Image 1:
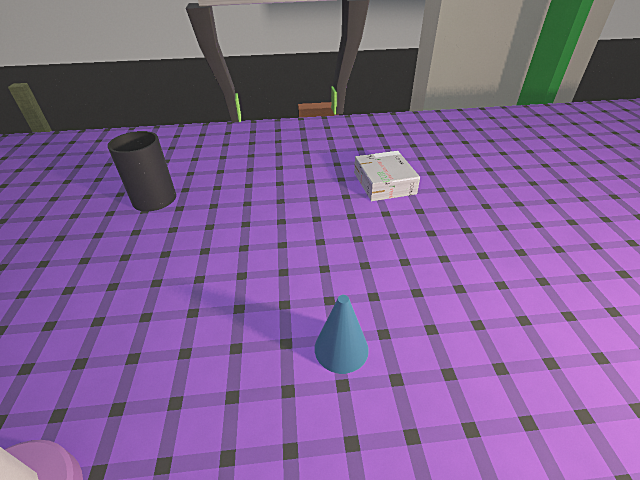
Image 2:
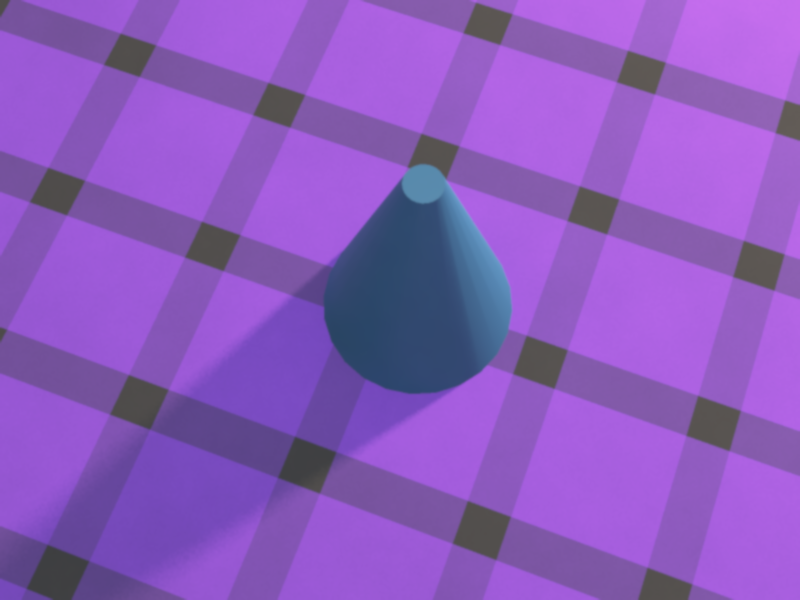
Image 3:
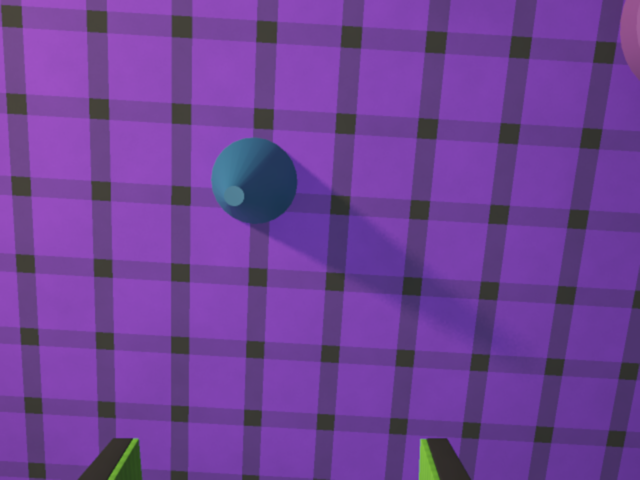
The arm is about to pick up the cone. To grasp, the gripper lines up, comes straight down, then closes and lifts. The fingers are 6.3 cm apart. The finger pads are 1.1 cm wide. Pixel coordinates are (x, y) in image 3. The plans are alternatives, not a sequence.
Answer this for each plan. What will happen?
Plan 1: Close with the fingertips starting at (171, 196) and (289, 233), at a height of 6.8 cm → A finger catches its edge, and pushes it aside.
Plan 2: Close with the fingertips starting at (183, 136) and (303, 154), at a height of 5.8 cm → The fingers miss it, and close on air.
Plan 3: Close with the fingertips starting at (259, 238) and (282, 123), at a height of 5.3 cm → It slips out as the fingers close.
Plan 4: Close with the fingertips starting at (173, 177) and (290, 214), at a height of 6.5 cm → It's held firmly, and lifts cleanly.
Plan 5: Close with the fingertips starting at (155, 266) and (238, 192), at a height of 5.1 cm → A finger hits the cone on the way in.
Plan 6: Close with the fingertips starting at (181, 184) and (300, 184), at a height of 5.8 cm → It's held firmly, and lifts cleanly.
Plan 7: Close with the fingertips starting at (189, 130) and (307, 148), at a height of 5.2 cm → The fingers miss it, and close on air.
